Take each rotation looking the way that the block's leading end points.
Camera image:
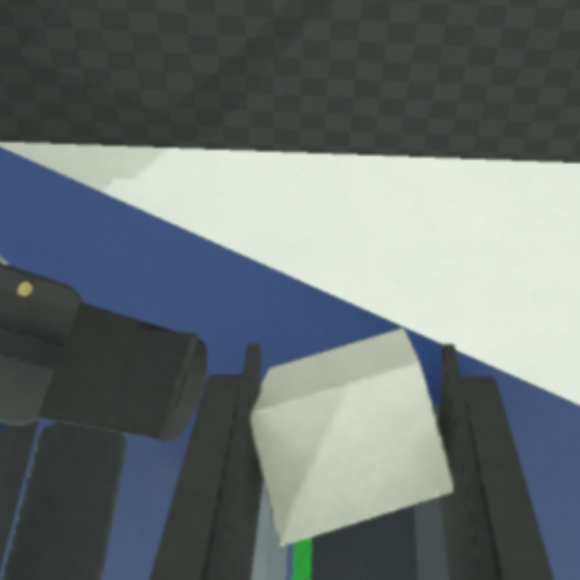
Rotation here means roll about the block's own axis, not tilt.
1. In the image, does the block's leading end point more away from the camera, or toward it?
away
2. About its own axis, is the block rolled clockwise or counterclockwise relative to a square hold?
counterclockwise
